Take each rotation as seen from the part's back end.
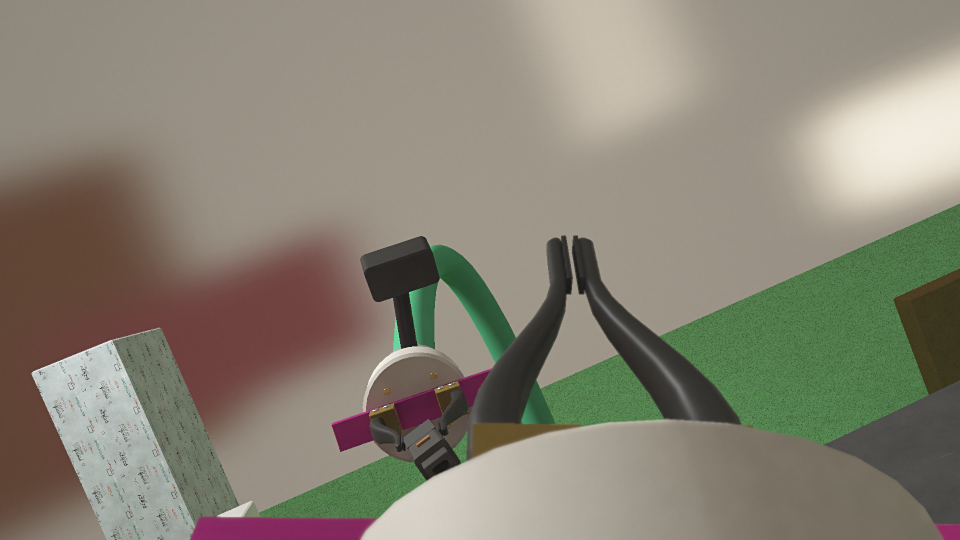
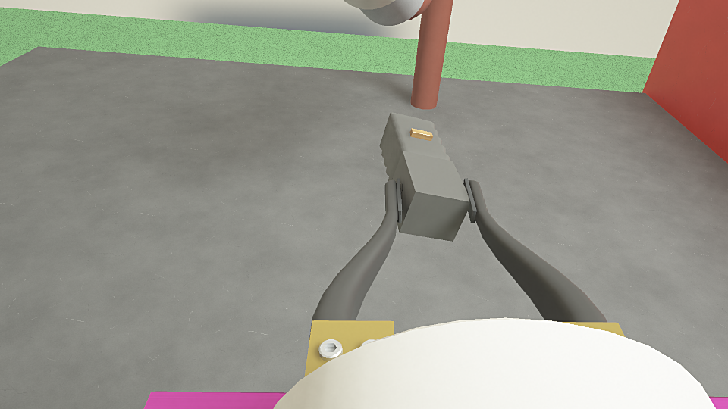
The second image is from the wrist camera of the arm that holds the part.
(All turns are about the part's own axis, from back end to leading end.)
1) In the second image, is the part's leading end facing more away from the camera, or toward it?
Away

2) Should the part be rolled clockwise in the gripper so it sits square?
No
